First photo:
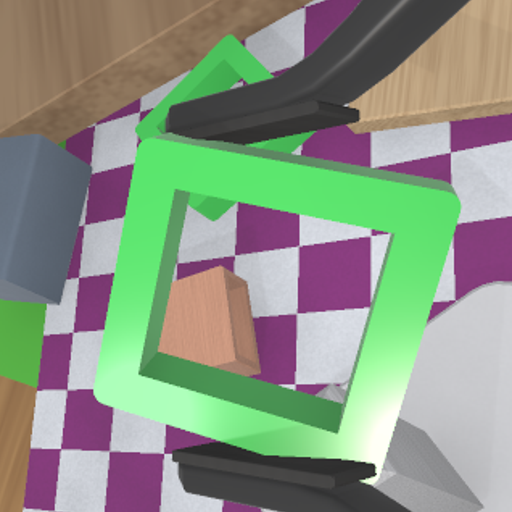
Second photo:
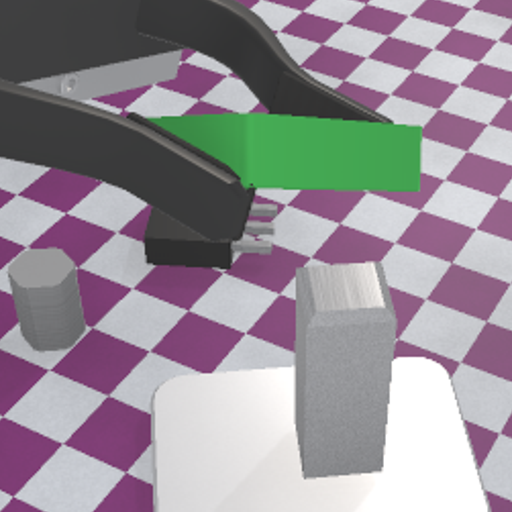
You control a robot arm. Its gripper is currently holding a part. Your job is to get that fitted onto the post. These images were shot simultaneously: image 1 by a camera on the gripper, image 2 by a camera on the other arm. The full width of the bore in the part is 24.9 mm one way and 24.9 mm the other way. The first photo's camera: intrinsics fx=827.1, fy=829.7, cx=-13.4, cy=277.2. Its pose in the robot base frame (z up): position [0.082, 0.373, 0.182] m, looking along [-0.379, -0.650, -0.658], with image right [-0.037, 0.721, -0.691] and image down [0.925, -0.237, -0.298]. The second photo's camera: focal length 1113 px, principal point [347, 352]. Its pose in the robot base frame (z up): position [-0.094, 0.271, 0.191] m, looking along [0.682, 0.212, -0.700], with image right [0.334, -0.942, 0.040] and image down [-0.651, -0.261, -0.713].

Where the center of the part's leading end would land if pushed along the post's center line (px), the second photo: [268, 327]
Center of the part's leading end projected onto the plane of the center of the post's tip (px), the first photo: [358, 346]
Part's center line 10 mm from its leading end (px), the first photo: [256, 309]
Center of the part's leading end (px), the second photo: [266, 188]
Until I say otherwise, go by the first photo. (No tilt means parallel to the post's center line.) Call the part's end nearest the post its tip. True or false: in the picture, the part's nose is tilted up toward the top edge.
True
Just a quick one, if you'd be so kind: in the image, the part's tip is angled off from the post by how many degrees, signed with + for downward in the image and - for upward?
-20°
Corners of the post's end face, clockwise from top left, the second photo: [307, 266], [373, 262], [385, 306], [316, 311]
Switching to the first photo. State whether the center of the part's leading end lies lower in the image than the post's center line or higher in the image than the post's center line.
Higher
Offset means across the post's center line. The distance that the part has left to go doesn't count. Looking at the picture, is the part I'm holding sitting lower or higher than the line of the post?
higher
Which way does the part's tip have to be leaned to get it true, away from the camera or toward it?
Toward
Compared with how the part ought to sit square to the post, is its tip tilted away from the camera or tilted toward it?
Away from the camera
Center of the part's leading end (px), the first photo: [267, 290]
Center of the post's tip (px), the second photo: [345, 286]
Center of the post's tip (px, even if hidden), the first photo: [312, 454]
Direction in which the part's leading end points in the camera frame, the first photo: [0.43, -0.22, 0.87]
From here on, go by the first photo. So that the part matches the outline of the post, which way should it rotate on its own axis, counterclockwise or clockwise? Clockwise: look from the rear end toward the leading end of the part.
Clockwise
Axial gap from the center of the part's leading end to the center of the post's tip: 30.7 mm
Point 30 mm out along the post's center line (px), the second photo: [352, 152]
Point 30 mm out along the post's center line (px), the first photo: [215, 419]
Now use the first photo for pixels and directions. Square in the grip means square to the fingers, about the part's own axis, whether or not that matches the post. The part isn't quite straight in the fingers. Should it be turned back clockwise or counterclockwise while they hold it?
It should be turned back counterclockwise, 17 degrees.
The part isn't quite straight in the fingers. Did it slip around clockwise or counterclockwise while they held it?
It slipped around clockwise, 17 degrees.
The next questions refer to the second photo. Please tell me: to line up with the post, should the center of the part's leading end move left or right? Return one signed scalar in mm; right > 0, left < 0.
14.1
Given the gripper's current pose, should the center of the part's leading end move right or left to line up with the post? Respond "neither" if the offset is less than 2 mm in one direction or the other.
Right
